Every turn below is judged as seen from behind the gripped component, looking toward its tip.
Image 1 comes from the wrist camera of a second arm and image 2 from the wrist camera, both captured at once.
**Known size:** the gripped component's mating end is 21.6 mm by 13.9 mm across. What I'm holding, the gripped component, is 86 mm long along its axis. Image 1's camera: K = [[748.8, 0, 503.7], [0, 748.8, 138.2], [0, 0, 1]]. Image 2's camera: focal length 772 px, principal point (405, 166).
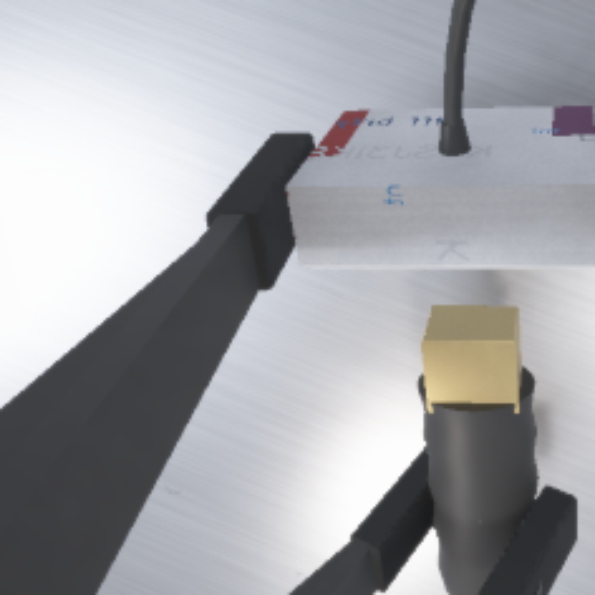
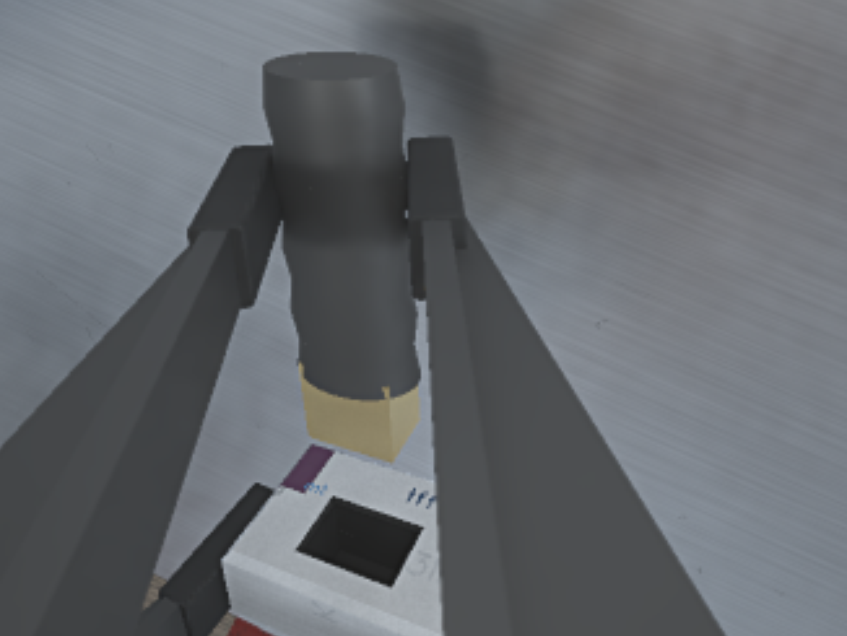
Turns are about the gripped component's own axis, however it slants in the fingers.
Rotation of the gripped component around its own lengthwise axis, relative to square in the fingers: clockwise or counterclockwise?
Clockwise
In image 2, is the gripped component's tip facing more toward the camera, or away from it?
Away
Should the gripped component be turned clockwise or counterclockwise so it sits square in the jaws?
Counterclockwise
